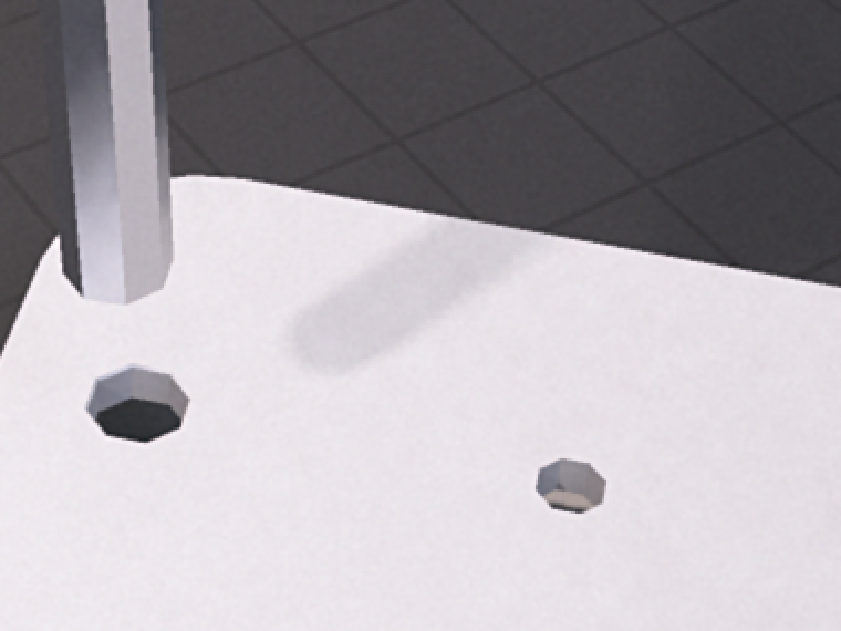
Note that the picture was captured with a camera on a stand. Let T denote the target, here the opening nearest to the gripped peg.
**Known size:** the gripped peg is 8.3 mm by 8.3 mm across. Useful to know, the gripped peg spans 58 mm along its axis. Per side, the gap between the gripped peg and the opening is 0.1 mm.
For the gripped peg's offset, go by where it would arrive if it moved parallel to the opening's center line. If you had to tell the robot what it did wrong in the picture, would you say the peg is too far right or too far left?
I'd say it's too far left.

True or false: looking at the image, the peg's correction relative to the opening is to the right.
True

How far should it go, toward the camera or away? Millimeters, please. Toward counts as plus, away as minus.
-8.5 mm

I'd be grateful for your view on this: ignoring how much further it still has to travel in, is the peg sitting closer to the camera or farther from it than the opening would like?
closer

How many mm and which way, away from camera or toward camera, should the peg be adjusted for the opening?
8.5 mm away from the camera.

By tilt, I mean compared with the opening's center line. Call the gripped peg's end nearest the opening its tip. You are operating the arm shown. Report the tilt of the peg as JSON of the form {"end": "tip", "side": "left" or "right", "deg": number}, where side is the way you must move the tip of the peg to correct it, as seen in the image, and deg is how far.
{"end": "tip", "side": "left", "deg": 2.8}

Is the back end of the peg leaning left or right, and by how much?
Left, 2.8°
